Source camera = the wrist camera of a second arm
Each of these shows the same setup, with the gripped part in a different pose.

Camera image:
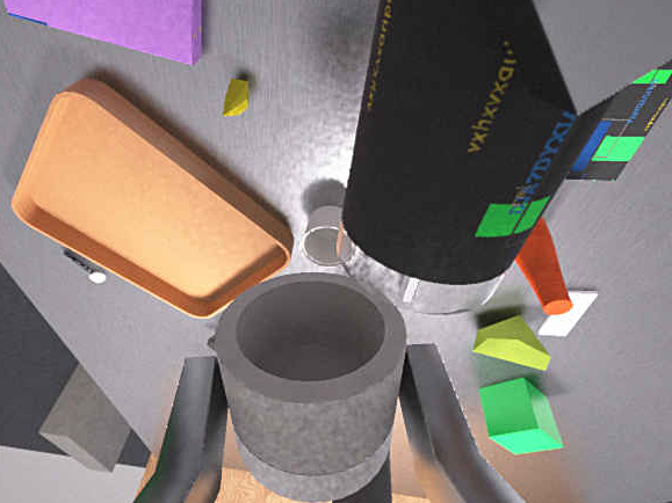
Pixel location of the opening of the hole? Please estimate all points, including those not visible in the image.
(309, 322)

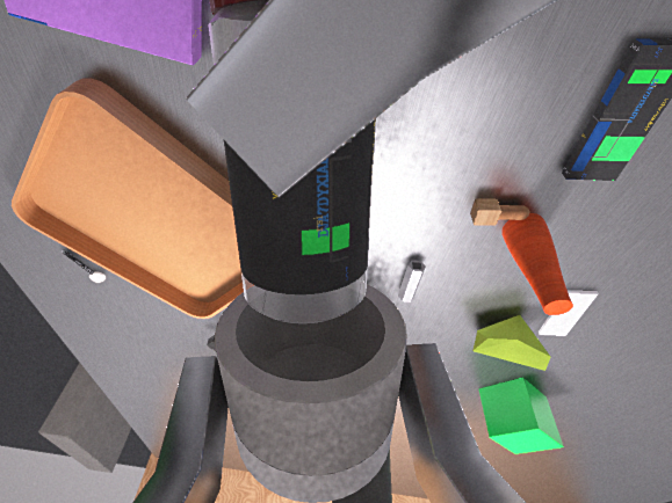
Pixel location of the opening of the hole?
(309, 322)

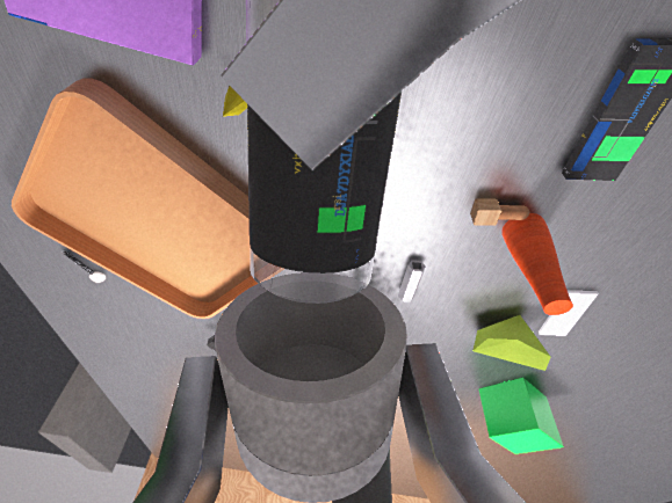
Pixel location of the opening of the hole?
(309, 322)

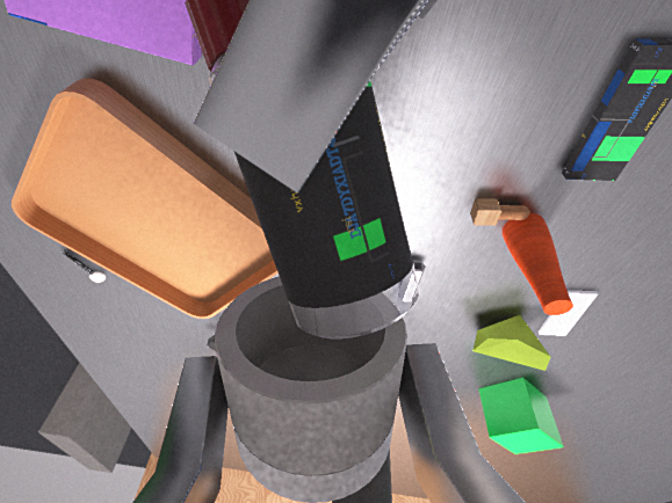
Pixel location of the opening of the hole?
(309, 322)
